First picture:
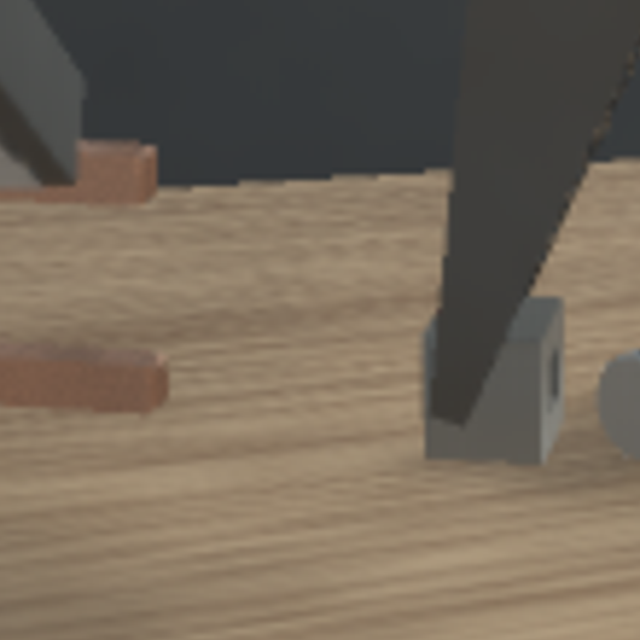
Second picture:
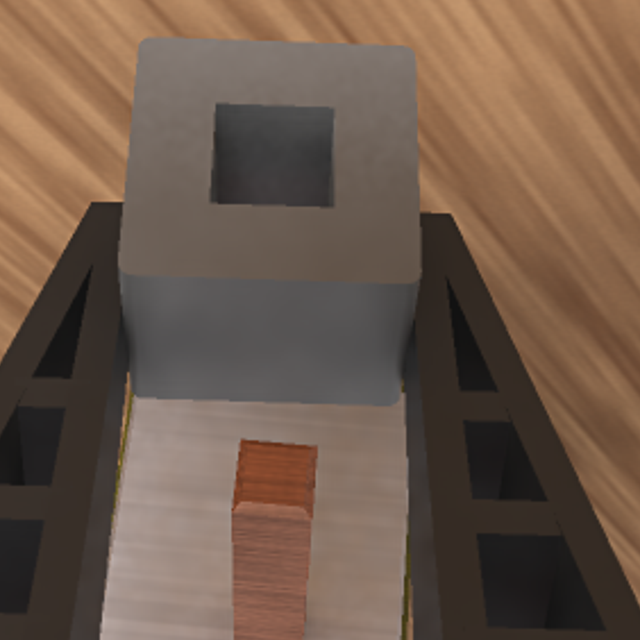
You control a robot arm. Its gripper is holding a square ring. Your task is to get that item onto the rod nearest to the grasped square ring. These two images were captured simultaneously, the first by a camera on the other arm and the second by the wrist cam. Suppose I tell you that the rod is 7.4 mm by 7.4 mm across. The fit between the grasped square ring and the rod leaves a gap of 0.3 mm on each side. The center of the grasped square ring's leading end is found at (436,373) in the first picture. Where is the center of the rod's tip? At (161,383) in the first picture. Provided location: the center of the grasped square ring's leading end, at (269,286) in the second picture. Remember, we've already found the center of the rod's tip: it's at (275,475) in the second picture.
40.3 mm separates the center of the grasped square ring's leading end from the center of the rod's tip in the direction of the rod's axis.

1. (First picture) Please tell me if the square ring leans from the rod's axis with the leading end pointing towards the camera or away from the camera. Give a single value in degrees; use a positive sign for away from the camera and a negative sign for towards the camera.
0
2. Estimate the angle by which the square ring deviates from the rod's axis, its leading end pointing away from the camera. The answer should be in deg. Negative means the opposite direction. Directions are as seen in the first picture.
0
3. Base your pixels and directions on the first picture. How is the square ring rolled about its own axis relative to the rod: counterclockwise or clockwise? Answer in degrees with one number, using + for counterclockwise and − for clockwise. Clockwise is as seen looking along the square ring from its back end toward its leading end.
+4
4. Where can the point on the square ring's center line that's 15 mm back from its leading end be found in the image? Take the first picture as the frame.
(540,380)
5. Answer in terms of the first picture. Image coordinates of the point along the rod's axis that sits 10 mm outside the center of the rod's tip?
(229,387)
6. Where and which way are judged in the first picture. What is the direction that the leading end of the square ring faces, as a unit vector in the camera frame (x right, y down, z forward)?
[-0.99, -0.07, 0.08]
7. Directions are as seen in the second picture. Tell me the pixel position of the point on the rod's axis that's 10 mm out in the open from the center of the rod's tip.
(276,426)
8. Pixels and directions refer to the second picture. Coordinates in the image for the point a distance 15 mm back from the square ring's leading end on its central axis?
(273,170)
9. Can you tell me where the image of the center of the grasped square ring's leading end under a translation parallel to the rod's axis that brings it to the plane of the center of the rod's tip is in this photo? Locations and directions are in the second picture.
(264,512)
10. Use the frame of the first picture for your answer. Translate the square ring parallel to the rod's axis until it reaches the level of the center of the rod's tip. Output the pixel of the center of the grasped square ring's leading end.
(161,357)
